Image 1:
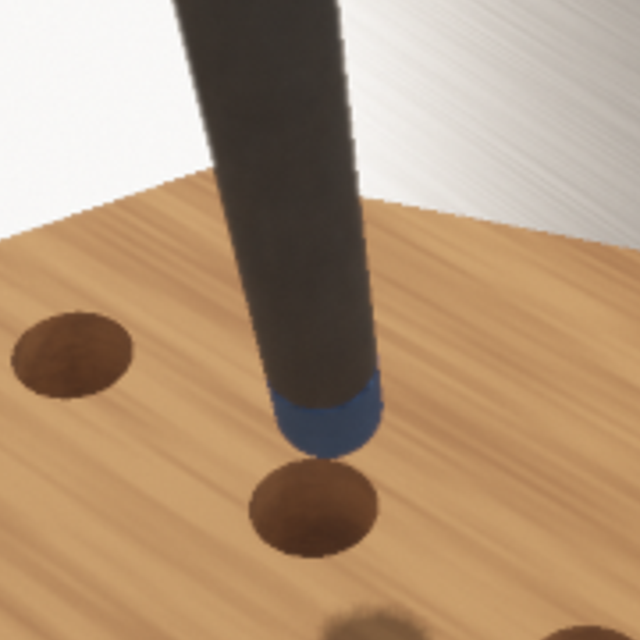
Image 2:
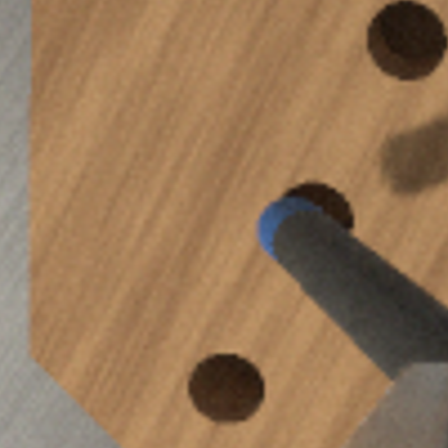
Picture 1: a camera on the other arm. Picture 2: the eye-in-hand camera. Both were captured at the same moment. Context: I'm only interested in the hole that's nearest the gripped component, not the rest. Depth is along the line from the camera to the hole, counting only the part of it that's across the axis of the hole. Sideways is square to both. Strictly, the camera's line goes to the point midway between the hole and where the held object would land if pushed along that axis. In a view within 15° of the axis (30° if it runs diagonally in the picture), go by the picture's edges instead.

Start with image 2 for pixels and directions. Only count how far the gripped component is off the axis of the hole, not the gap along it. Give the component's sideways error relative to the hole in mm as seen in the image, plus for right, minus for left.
-3 mm
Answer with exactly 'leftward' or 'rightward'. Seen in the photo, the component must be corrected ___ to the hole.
rightward
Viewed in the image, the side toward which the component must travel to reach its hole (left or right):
Right
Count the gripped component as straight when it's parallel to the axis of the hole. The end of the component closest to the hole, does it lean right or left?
It leans left.
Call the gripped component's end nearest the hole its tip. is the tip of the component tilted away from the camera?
yes
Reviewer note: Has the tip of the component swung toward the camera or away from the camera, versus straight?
The tip has swung 13° away from the camera.
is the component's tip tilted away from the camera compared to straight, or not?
yes
